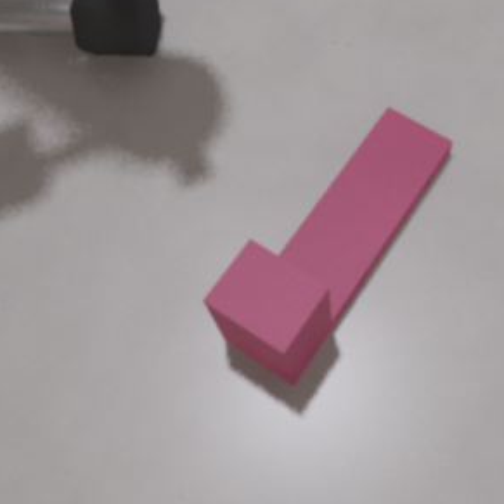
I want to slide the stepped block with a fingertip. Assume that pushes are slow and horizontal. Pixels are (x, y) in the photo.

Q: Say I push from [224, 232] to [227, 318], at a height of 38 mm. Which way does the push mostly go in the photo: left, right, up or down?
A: down

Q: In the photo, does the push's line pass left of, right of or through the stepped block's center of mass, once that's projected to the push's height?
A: Left of it

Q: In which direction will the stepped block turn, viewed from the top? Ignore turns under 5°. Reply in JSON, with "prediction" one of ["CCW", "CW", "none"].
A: {"prediction": "CCW"}
